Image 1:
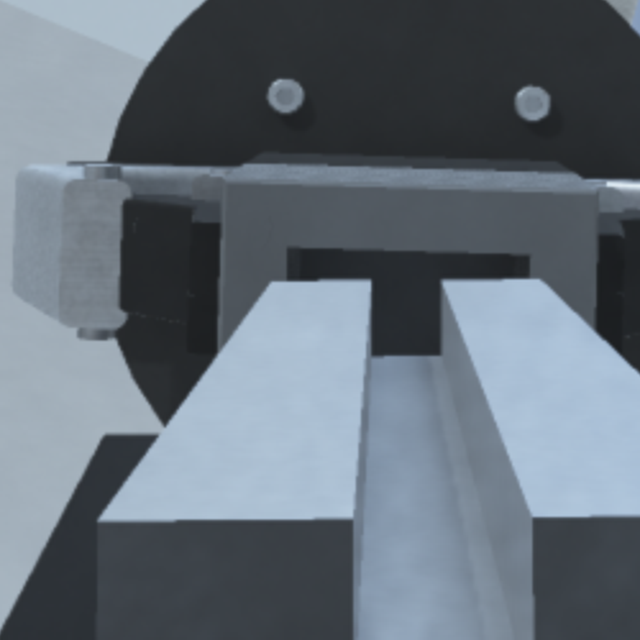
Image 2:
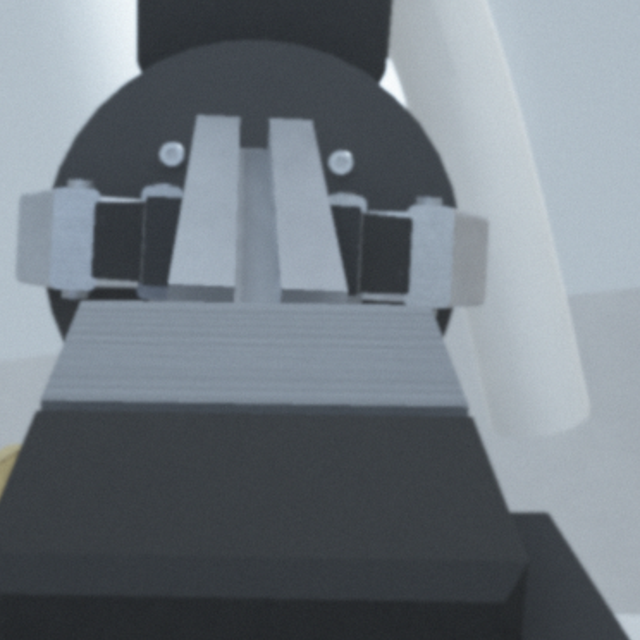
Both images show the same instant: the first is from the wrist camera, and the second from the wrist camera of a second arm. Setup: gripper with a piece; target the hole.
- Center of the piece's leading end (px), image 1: [407, 416]
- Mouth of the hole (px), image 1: [405, 373]
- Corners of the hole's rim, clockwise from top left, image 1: [287, 247], [530, 254], [523, 499], [279, 492]
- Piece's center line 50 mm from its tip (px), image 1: [423, 612]
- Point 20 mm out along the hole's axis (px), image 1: [405, 423]
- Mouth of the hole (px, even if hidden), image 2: [253, 455]
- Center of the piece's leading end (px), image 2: [253, 367]
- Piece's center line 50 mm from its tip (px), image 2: [252, 221]
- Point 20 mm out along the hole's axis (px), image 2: [254, 369]
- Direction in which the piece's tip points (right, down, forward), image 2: [-0.01, 0.36, -0.93]
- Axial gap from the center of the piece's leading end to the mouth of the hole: 19 mm
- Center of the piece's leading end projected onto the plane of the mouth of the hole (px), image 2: [252, 451]
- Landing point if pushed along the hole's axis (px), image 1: [406, 368]
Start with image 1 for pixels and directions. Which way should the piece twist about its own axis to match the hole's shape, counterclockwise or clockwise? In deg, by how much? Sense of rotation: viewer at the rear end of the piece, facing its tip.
Clockwise, 2 degrees
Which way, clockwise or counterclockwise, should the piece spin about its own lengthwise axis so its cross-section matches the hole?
Clockwise
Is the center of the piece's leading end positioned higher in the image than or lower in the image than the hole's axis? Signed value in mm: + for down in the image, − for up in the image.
0
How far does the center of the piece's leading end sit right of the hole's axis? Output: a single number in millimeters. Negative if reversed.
0
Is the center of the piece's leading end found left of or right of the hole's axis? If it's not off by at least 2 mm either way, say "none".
none
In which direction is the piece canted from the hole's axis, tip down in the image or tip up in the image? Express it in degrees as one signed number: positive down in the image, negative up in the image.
2
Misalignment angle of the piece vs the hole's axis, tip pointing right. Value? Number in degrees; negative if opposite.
-1
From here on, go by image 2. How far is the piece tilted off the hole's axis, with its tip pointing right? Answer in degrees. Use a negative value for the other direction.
1
